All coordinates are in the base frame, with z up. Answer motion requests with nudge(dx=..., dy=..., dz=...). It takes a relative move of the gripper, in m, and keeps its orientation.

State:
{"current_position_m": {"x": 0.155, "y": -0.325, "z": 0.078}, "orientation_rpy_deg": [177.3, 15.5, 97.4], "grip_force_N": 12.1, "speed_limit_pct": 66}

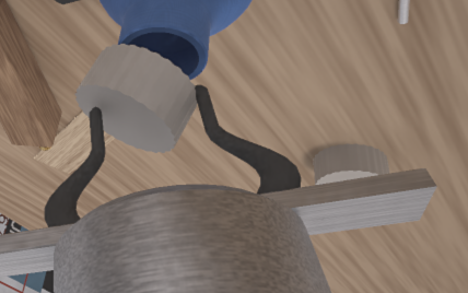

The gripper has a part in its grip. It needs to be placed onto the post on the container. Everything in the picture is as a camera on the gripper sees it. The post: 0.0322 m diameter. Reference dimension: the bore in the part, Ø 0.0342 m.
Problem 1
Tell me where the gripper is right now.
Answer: {"x": 0.155, "y": -0.325, "z": 0.078}
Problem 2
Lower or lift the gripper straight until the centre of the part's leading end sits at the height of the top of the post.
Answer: nudge(dx=0.000, dy=0.000, dz=-0.007)
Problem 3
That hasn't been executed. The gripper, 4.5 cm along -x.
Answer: nudge(dx=-0.045, dy=0.000, dz=0.000)
